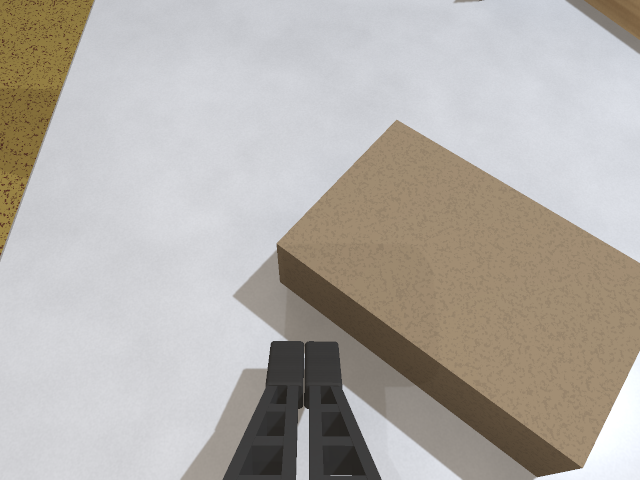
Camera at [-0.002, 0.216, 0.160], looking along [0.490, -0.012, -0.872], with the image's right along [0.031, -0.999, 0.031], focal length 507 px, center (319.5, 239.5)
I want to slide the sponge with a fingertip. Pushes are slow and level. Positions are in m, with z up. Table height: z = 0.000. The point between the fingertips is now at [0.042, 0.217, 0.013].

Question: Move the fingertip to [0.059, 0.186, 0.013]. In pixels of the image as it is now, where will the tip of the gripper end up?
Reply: [406, 305]

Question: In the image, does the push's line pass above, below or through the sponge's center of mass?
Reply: Through it

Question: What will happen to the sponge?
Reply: It slides along with almost no turn.
